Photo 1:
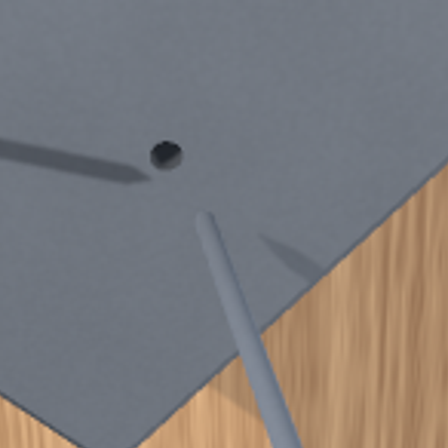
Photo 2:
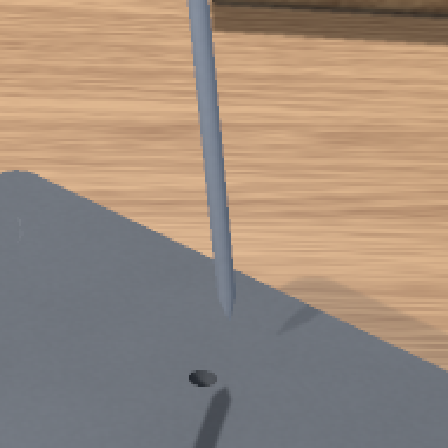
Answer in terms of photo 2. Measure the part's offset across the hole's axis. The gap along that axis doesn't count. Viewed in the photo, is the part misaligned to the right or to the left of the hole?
Right

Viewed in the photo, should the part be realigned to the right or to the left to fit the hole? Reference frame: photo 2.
Left

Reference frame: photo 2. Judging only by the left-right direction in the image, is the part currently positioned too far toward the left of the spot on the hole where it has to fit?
No

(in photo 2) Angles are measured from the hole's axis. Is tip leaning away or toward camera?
toward

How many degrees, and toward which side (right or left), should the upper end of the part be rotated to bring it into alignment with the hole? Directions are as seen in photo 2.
10° to the right

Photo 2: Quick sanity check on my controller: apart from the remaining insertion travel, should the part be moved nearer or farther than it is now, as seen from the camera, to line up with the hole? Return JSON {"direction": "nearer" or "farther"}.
{"direction": "nearer"}

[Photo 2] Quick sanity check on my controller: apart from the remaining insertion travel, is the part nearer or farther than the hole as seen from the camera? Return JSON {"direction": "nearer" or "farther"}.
{"direction": "farther"}

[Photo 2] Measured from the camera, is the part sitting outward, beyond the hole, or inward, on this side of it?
Outward
